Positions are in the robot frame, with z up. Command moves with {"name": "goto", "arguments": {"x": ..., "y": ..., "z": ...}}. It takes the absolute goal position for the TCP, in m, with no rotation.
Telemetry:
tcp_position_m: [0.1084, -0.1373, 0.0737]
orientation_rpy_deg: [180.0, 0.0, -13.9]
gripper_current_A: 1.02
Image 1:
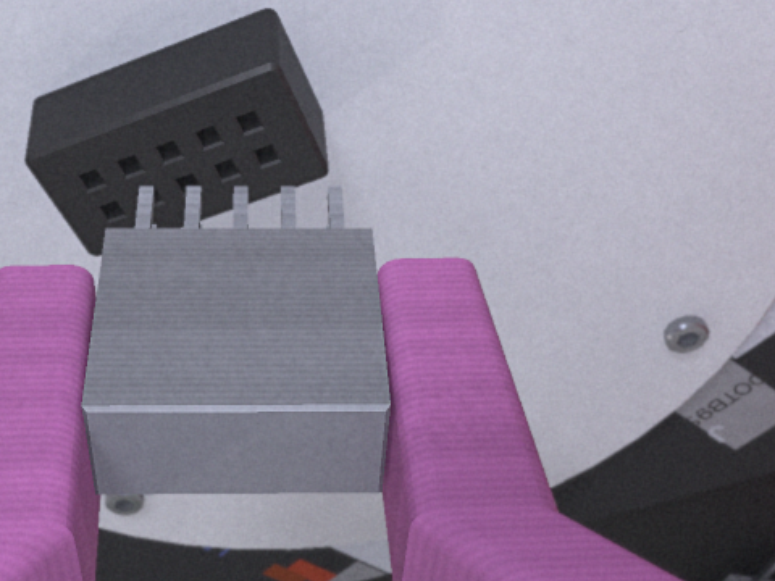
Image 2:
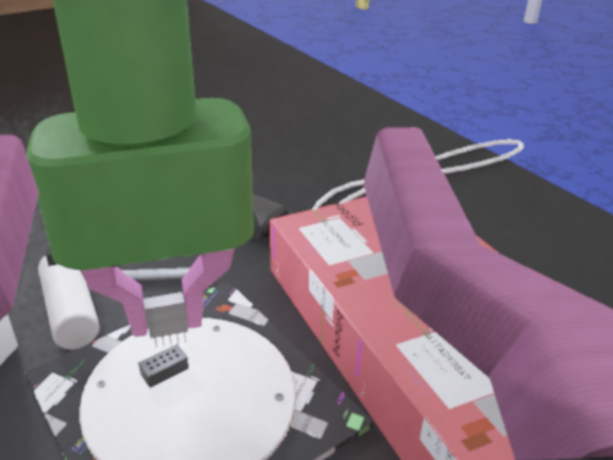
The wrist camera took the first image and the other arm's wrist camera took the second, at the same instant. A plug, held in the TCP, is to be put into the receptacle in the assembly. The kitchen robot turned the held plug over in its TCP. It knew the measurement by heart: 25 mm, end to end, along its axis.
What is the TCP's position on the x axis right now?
0.1084

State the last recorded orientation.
[180.0, 0.0, -13.9]

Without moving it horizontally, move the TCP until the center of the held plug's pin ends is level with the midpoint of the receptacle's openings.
{"name": "goto", "arguments": {"x": 0.1084, "y": -0.1373, "z": 0.0655}}
